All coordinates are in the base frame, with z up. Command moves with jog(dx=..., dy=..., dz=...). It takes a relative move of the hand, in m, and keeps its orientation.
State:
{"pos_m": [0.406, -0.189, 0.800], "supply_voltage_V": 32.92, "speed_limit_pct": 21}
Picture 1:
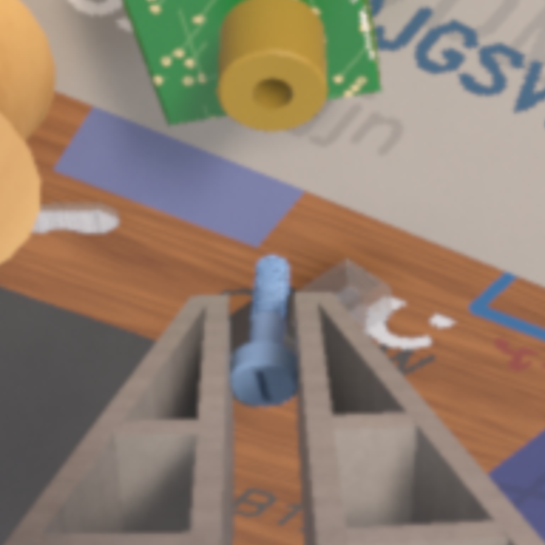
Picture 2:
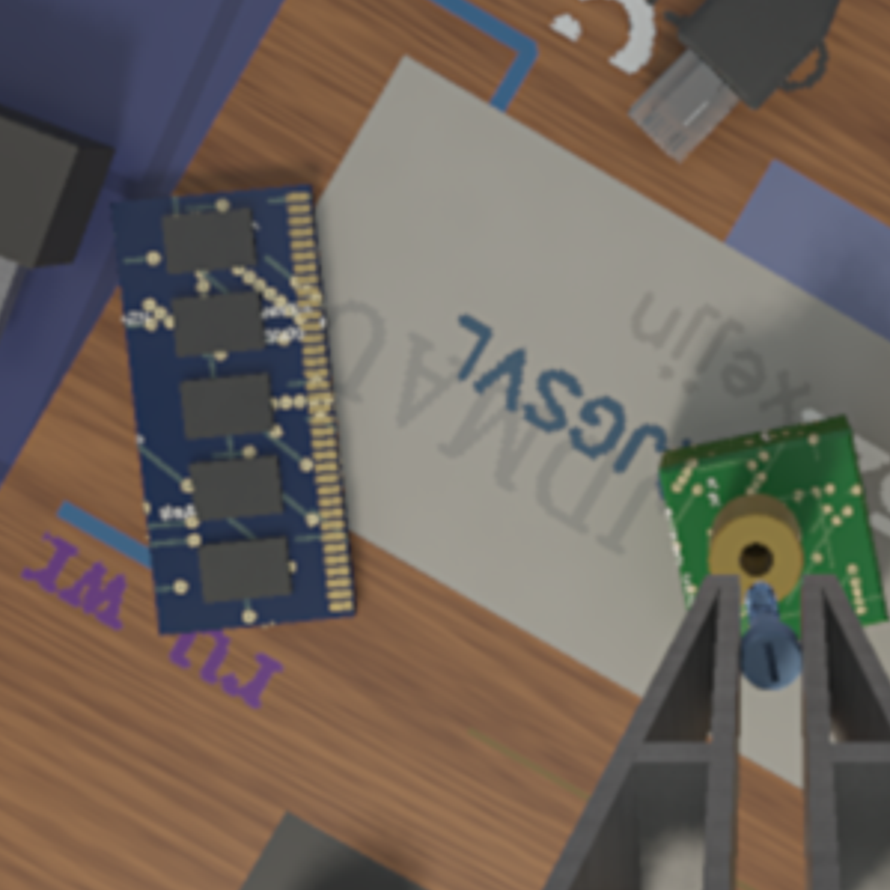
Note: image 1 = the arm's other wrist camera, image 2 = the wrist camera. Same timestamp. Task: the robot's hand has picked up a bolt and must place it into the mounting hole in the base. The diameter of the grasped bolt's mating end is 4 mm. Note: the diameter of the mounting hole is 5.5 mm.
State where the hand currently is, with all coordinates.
[0.406, -0.189, 0.800]
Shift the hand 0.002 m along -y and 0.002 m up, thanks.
jog(dx=0.000, dy=-0.002, dz=0.002)
